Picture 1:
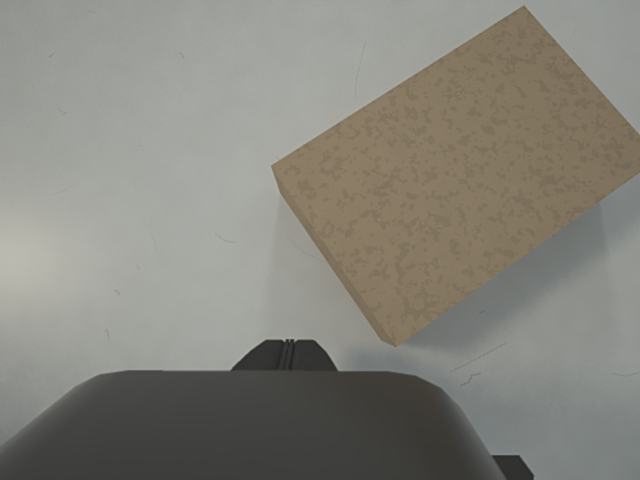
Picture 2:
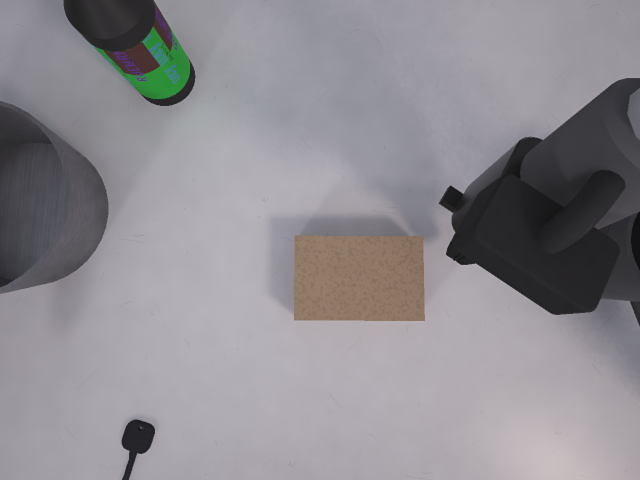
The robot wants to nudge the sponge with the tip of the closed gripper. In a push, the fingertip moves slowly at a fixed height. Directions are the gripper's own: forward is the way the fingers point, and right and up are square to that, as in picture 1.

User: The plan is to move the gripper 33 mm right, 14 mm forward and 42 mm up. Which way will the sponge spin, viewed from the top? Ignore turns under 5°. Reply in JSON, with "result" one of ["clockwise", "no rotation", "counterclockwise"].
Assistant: {"result": "no rotation"}

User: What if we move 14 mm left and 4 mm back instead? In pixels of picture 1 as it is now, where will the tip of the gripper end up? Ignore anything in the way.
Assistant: (243, 368)

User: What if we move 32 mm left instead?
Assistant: (190, 362)

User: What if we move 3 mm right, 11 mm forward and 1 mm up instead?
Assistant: (302, 345)

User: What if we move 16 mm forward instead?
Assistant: (293, 343)

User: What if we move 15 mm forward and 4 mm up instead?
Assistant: (293, 334)

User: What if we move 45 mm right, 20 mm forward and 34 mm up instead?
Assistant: (422, 248)
